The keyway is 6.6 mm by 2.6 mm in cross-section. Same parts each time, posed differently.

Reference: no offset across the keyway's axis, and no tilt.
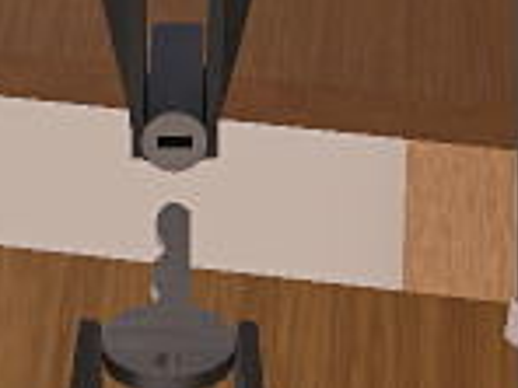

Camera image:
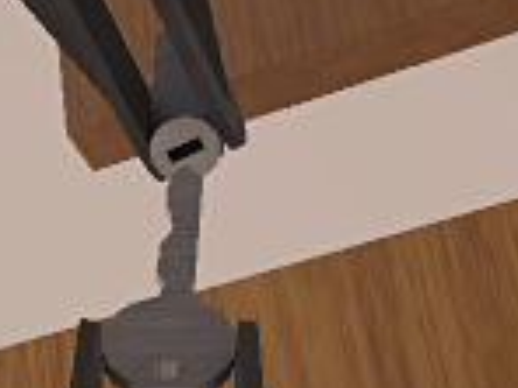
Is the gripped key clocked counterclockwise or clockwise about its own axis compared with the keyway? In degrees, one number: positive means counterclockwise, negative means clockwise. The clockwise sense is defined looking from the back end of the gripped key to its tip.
-27

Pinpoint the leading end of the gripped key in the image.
(185, 171)

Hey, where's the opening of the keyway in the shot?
(185, 150)

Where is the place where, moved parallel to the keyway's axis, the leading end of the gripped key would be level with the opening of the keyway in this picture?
(185, 150)
